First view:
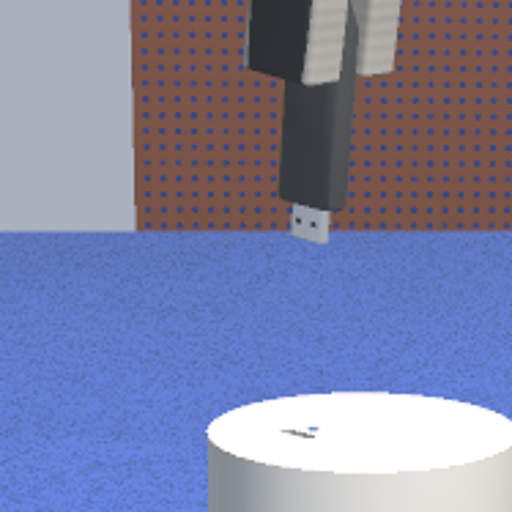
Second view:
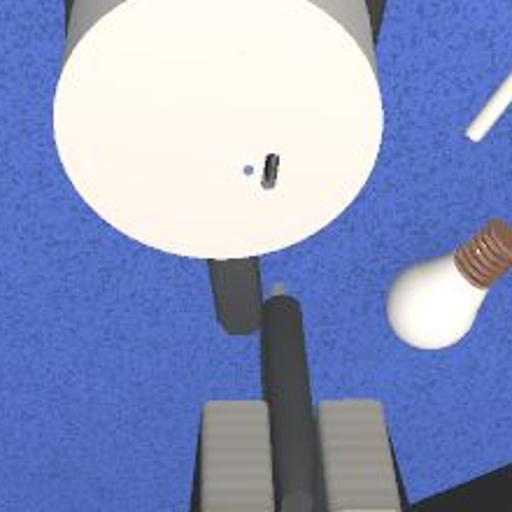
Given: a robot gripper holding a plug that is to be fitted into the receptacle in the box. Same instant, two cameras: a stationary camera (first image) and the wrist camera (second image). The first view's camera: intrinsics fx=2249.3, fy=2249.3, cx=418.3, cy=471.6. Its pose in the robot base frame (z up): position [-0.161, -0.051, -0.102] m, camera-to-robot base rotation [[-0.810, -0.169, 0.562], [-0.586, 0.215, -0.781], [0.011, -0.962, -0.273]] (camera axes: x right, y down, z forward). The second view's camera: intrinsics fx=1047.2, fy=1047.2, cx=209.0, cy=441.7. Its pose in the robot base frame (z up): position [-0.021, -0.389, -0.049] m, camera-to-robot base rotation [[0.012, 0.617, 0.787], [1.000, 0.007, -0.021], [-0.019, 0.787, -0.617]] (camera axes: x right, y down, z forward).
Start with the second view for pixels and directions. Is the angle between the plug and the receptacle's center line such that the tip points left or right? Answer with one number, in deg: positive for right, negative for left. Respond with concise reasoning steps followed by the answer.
Tip at (277, 301)
30 mm back along its center line: (288, 428)
If it were straight, that would be at (281, 442)
The difference has a component of 7.2 px right
At about 6.75 px/mm, that's 7.2 / 6.75 = 1.1 mm
Its back end leans asin(1.1 / 30) = 2° that way, so its tip points left
Final answer: -2
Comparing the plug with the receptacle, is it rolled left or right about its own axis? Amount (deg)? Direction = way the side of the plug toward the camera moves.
Left, 6°
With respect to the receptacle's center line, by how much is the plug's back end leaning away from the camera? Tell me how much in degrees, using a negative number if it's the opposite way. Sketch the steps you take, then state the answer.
If it were straight, the plug would be seen about 44° from end-on
It's seen about 38° from end-on
Its back end leans 44 - 38 = 6° toward the camera, so its tip points away from the camera
Final answer: -6
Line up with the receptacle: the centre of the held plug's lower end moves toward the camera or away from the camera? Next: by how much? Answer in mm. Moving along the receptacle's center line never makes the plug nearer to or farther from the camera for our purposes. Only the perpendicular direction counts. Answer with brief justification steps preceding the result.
The second view: tip at (277, 301), receptacle at (270, 171)
The first view: tip at (309, 238), receptacle at (298, 433)
Let g be the gap along the axis, d the offset away from the second view's camera, and s the offset to the right in the second view
s ≈ 0.6 mm
In the second view it looks 21.1 mm out along the axis: 0.61 g + 0.79 d = 21.1
In the first view it looks 37.0 mm out along the axis: 0.97 g + 0.15 d - 0.21 s = 37.0
Solving: g = 38.8 mm, d = -3.2 mm
Final answer: Away, 3.2 mm
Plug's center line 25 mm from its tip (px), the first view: (318, 108)
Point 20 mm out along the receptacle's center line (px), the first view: (298, 333)
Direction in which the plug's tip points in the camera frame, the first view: [-0.08, 0.93, 0.36]
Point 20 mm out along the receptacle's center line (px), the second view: (272, 241)
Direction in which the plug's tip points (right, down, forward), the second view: [-0.01, -0.72, 0.70]
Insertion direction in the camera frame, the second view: [0.02, -0.79, 0.62]
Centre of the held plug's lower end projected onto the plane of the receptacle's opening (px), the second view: (273, 157)
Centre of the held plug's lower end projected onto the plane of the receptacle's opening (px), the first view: (309, 436)
